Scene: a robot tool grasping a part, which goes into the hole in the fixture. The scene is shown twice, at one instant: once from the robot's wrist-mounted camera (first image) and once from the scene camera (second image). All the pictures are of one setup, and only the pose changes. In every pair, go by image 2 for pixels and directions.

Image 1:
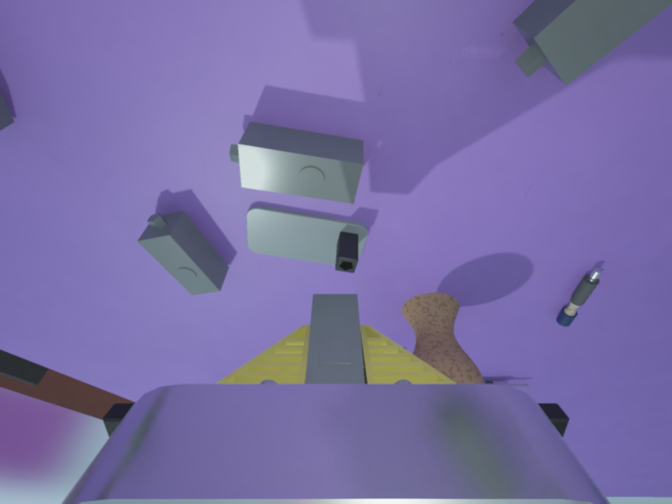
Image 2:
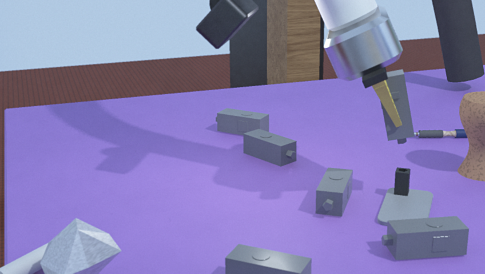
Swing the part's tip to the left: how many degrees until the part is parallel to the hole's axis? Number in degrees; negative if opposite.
12.6
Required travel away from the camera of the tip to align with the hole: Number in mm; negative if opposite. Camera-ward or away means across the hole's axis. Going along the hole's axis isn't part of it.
5
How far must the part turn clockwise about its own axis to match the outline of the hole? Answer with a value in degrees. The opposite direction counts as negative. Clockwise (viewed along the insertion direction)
10.5
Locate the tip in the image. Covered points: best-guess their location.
(401, 142)
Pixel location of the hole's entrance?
(402, 170)
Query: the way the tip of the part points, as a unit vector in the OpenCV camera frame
[0.22, 0.95, 0.23]
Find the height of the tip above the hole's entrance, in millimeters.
25 mm

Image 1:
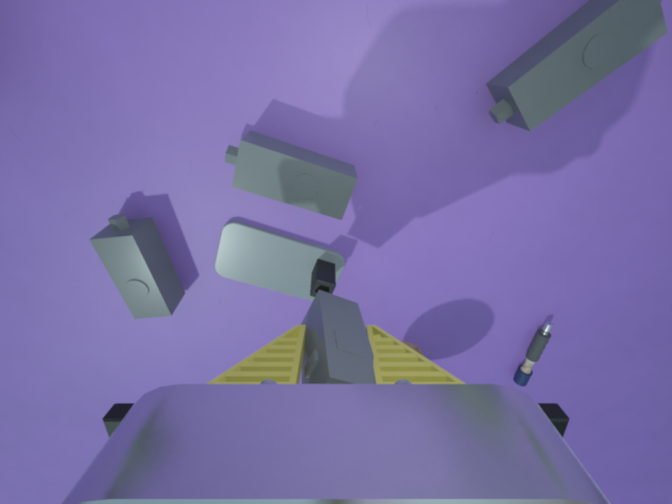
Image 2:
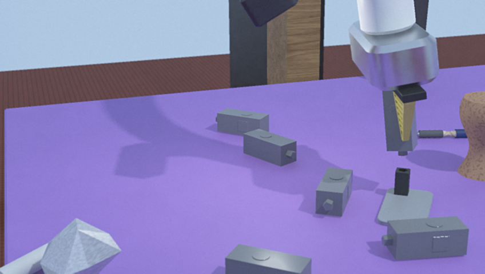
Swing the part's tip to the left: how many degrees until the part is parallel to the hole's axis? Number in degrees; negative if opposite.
7.2
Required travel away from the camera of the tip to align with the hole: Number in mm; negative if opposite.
-2
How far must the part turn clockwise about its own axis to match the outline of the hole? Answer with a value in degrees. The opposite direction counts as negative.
-5.6
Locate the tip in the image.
(402, 154)
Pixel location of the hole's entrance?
(402, 170)
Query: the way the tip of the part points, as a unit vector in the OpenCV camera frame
[0.12, 0.96, 0.24]
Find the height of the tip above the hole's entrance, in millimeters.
12 mm

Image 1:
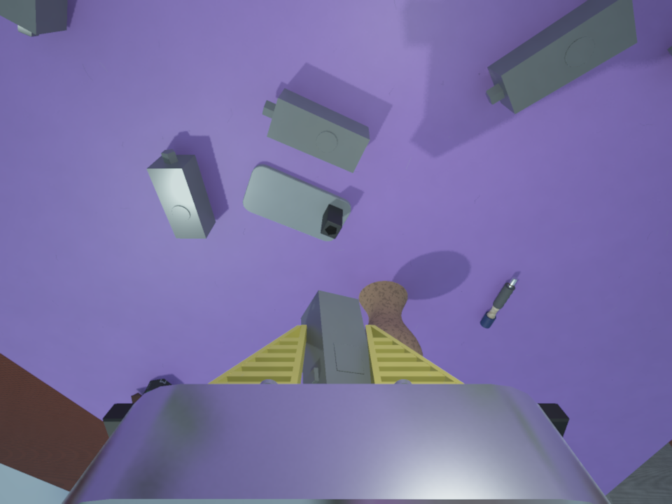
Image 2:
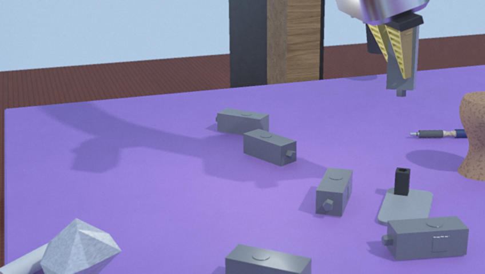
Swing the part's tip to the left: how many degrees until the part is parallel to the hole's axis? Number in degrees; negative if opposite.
0.5
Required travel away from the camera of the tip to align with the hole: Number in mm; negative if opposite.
0
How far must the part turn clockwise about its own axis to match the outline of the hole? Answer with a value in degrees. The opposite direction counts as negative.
-0.5
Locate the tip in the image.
(400, 96)
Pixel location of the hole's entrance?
(402, 170)
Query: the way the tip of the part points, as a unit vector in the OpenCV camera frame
[-0.02, 0.98, 0.17]
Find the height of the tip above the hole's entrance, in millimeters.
60 mm

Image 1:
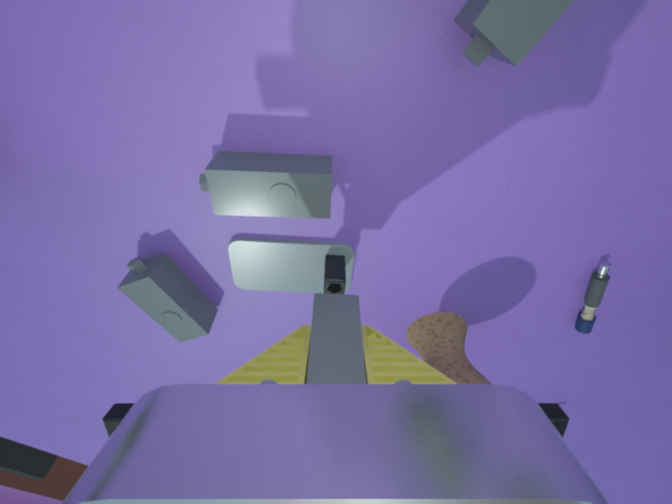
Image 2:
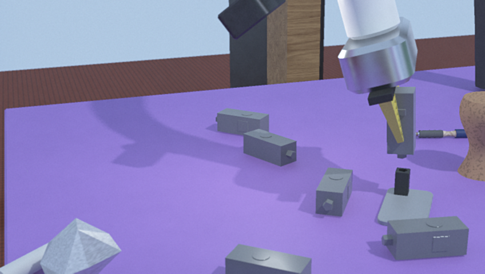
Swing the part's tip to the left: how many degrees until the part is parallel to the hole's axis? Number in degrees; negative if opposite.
3.6
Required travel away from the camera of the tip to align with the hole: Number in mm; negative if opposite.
0
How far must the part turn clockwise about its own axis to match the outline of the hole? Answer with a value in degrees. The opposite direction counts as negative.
0.8
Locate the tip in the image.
(401, 157)
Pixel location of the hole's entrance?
(402, 170)
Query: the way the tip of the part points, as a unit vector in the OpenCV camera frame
[0.07, 0.95, 0.31]
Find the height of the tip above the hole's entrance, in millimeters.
11 mm

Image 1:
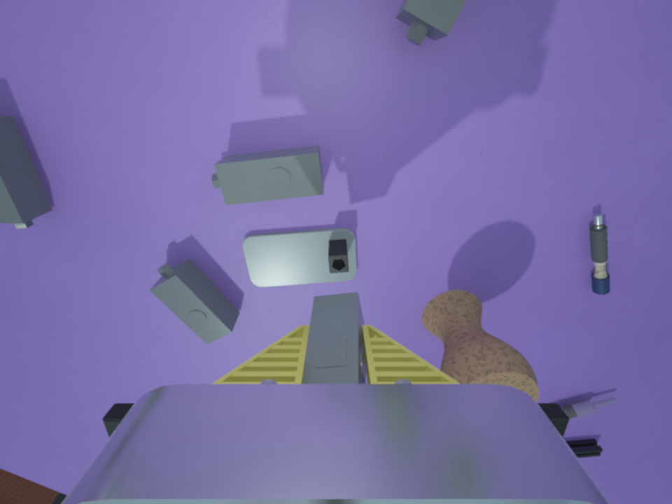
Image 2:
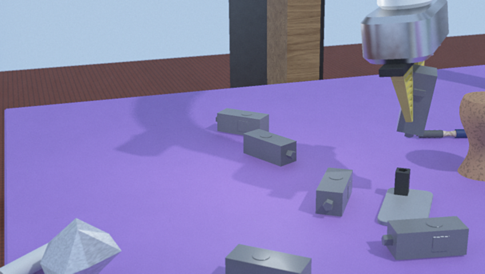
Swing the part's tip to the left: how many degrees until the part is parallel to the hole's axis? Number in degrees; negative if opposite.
-8.2
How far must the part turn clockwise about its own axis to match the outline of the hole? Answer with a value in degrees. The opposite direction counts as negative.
6.3
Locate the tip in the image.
(408, 135)
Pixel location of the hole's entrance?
(402, 170)
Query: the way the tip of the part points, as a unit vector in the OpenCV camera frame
[-0.11, 0.90, 0.43]
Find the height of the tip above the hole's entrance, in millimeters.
29 mm
